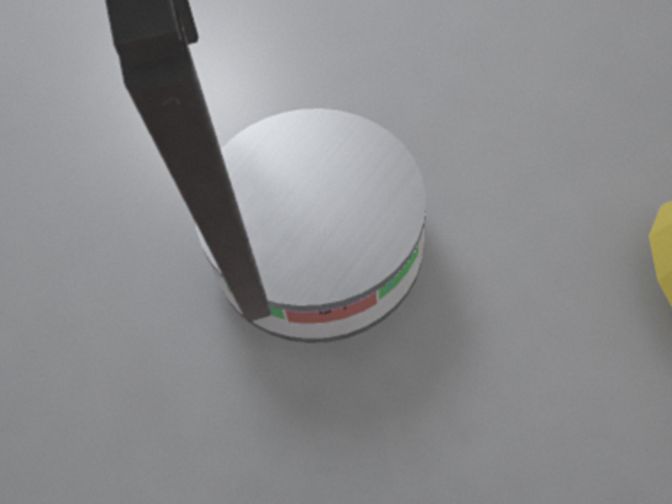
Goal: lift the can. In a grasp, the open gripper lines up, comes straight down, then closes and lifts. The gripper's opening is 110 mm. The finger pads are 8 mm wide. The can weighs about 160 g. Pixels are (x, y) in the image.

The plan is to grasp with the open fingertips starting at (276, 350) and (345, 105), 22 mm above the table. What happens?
It's held firmly, and lifts cleanly.
